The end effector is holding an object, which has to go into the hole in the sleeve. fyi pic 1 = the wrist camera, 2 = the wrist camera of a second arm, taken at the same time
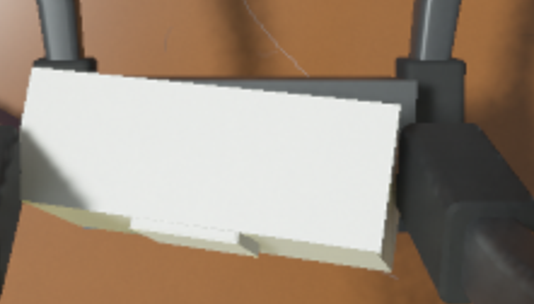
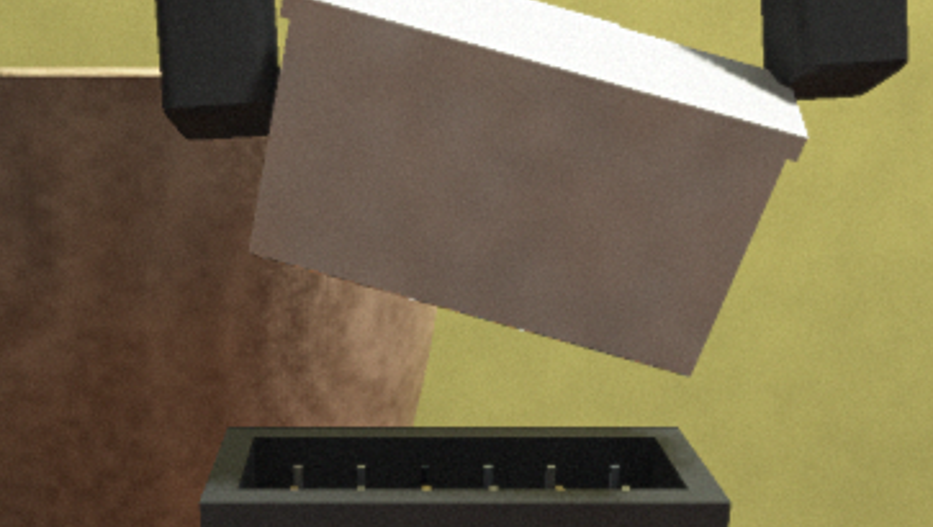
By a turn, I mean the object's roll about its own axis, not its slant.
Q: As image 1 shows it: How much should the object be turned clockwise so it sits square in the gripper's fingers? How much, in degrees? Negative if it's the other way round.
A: -10

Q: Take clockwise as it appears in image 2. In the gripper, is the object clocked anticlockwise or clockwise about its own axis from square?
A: Clockwise

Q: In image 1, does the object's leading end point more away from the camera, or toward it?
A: Away
